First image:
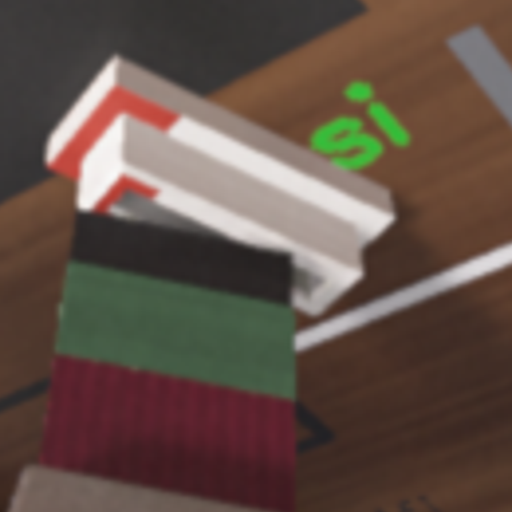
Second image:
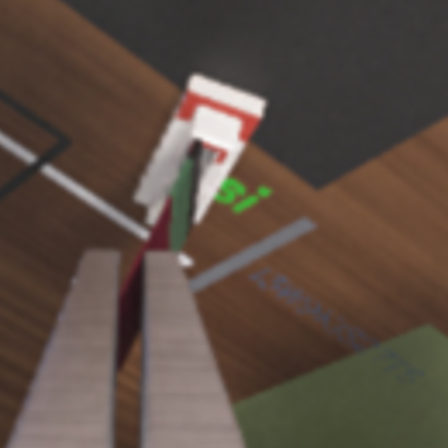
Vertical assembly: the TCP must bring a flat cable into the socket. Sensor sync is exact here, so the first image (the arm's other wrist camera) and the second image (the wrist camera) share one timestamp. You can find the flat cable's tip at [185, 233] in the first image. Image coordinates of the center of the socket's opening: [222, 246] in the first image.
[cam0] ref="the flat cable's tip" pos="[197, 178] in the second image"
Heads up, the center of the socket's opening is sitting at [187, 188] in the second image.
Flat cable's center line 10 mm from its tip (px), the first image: [175, 377]
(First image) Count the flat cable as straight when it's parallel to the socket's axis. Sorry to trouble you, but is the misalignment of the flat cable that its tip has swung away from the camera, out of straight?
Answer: No
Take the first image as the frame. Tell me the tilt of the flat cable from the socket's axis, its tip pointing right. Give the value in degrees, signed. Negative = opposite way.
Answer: 3
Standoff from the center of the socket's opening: 0.0006 m
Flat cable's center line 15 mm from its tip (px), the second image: [153, 267]
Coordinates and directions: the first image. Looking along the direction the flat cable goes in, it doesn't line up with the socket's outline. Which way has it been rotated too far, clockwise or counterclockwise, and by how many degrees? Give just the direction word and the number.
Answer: counterclockwise 16
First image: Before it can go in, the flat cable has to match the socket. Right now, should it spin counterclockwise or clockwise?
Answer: clockwise
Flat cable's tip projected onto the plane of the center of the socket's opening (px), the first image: [185, 226]
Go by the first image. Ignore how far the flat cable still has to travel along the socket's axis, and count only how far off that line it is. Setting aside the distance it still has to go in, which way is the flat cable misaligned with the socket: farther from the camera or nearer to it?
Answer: Nearer
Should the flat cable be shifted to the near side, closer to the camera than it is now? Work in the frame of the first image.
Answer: No
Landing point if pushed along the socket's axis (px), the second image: [198, 174]
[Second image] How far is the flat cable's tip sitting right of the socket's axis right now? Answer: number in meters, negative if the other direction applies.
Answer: 0.0010
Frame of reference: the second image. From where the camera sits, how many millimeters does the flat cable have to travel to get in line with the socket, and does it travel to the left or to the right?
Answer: 1.0 mm, to the left
